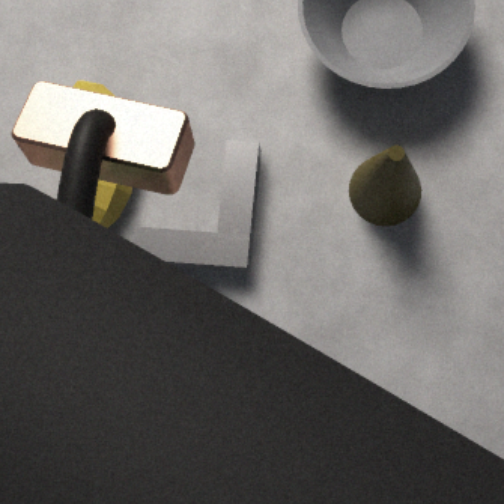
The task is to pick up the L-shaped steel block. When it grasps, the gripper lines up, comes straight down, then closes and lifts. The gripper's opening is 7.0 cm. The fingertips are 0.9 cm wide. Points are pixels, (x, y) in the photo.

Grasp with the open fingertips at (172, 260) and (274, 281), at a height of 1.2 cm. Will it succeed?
No
